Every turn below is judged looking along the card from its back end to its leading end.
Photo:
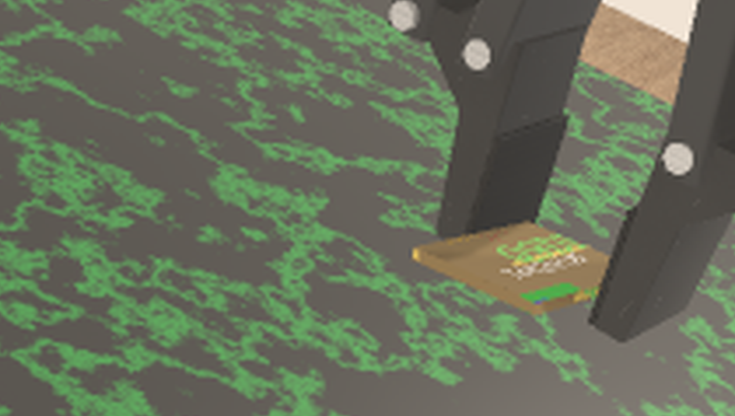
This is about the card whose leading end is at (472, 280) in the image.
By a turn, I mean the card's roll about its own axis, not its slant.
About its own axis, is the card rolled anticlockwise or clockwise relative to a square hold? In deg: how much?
7° clockwise
